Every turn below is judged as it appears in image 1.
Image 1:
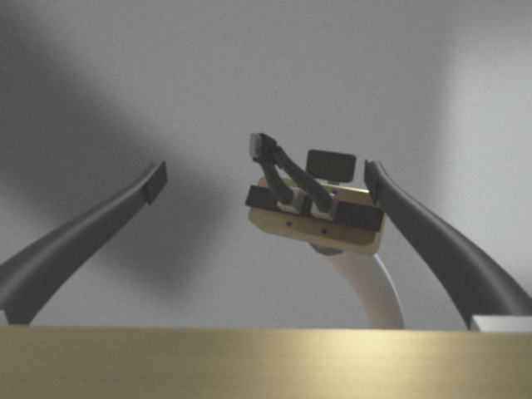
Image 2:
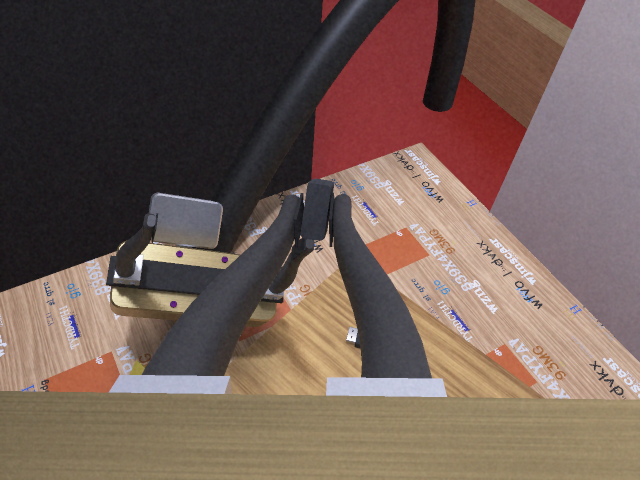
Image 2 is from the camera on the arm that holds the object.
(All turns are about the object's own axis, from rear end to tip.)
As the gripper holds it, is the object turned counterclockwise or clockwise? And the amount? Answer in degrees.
Counterclockwise, 9 degrees
